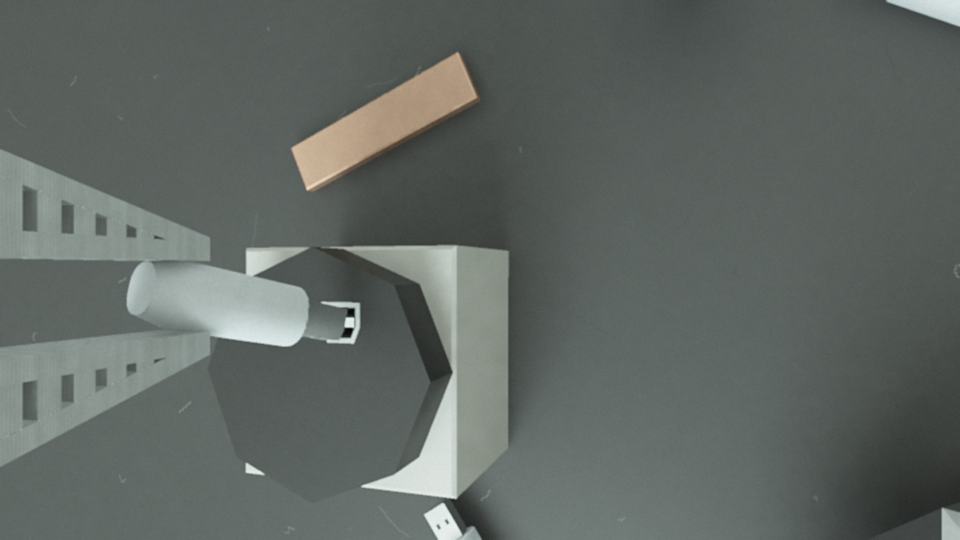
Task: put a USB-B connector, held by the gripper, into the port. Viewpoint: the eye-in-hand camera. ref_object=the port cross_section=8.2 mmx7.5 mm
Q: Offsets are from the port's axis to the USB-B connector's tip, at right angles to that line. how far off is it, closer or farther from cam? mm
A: closer, 2.5 mm

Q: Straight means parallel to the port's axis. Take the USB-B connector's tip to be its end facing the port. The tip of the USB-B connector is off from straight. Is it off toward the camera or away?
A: toward

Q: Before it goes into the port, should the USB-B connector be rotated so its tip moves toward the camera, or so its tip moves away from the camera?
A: It should be rotated so its tip moves away from the camera.

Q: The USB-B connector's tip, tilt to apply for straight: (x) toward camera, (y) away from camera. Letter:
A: y

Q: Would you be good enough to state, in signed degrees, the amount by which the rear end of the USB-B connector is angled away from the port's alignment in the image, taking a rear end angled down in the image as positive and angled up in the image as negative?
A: -14.8°

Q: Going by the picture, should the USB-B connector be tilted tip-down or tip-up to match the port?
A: tip-up

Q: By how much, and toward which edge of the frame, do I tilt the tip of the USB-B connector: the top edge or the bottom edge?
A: 14.8° toward the top edge
